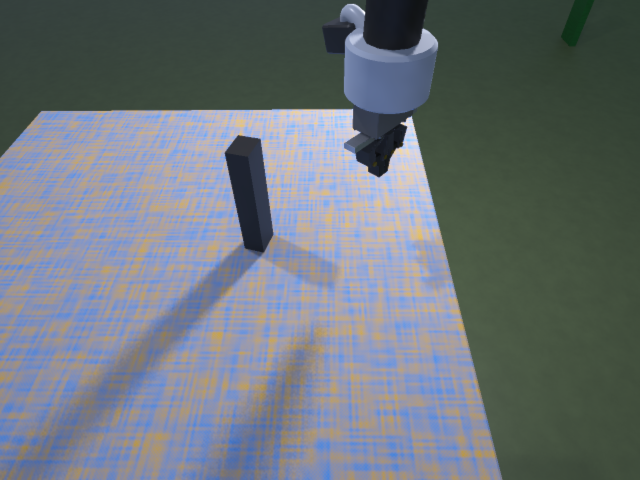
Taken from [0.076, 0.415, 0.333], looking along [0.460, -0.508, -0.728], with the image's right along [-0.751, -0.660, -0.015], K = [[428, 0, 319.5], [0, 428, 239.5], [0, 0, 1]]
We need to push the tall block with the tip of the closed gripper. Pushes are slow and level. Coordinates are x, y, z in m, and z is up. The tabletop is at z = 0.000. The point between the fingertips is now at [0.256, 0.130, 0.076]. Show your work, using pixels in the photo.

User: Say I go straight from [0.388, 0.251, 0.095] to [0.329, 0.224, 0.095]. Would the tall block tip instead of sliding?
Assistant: Center of mass: [252, 198]
Path: [188, 159] to [251, 171]
The push is 0.095 m up, and the edge of the base is 0.011 m past the center of mass.
Tipping takes table friction over about 0.1, and most tables have more.
Answer: Yes
